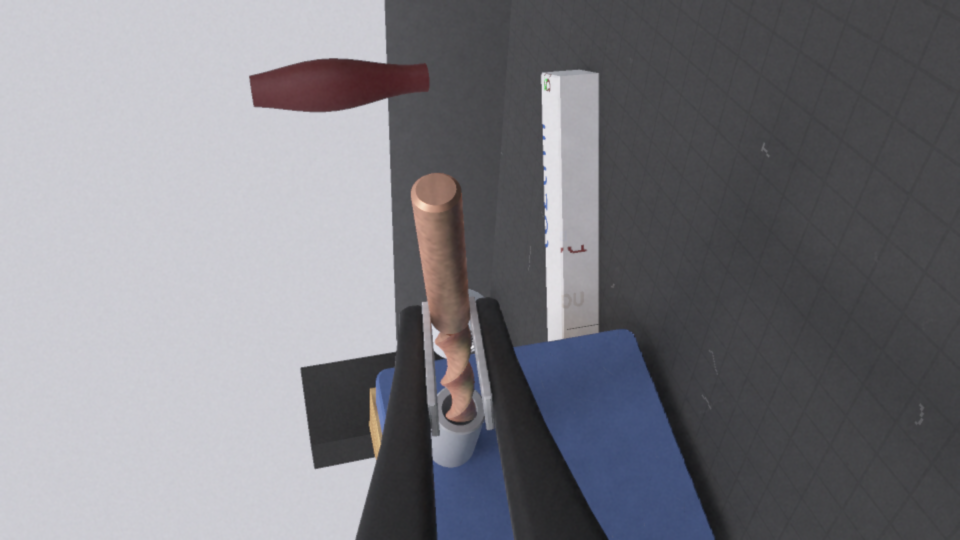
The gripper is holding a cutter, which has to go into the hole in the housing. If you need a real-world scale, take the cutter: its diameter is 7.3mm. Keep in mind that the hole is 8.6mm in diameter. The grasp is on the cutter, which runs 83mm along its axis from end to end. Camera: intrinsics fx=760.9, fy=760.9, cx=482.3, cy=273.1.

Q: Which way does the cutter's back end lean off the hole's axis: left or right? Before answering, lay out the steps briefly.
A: Leading end at [461, 415]
50 mm back along its center line: [449, 305]
If it were straight, that would be at [491, 307]
The difference has a component of 40.7 px left
At about 5.6 px/mm, that's 40.7 / 5.6 = 7.3 mm
Its back end leans asin(7.3 / 50) = 8° that way, so its leading end points right
Answer: Left
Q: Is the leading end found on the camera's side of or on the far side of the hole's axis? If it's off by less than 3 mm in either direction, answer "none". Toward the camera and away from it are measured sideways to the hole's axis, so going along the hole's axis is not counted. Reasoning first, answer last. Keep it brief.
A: Leading end at [461, 415], hole at [459, 408]
Gap along the axis ≈ 2.2 mm
Pushed straight in, it lands at [460, 418]
Its miss has a component of 9.5 px towards the camera
Scale that way ≈ 3.95 px/mm
Offset = 9.5 / 3.95 = 2.4 mm
Answer: none
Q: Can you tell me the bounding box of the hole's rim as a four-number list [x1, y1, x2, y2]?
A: [441, 391, 477, 425]
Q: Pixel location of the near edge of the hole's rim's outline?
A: [455, 424]
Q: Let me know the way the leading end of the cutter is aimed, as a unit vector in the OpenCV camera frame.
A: [0.02, 0.55, 0.84]
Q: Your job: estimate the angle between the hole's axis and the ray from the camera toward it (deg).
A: 24 degrees
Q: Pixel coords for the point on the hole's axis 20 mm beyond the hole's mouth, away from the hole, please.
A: [469, 372]
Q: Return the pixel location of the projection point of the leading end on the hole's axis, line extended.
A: [460, 404]
